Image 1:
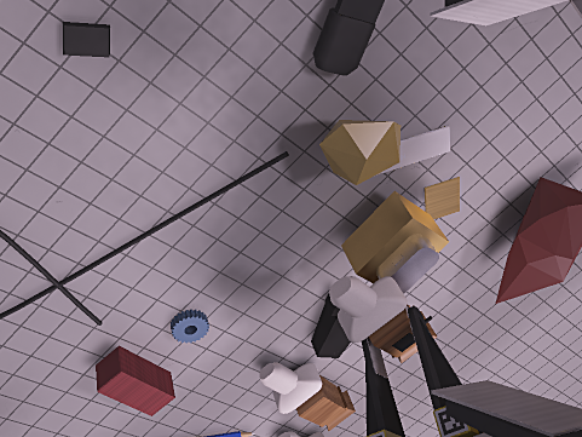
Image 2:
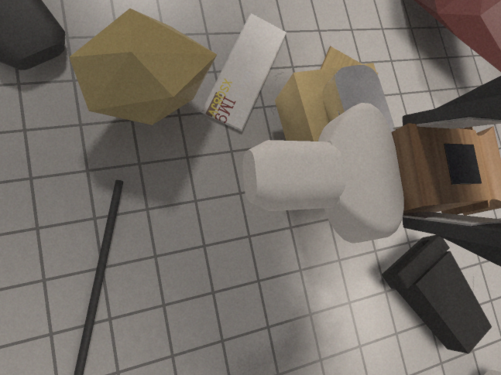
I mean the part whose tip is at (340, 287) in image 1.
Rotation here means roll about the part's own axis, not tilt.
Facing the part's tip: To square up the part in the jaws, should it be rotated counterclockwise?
No
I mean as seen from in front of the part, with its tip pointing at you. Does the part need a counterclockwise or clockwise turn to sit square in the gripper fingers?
Clockwise
